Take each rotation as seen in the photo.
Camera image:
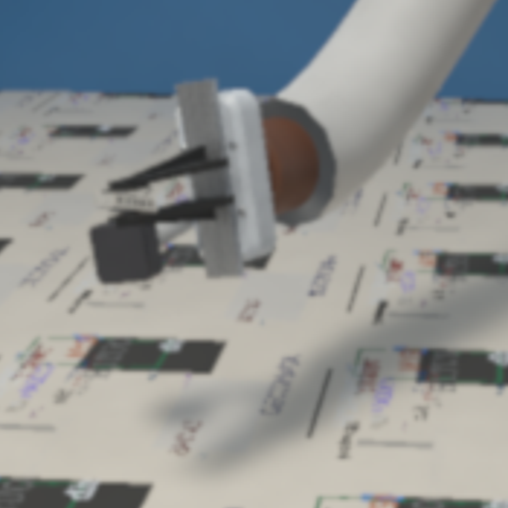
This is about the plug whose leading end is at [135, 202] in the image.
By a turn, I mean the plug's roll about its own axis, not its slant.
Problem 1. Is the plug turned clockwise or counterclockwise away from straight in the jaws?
clockwise
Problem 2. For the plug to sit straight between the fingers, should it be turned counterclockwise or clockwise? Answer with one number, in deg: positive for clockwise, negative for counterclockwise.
-15
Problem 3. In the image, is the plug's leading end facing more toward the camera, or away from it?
toward
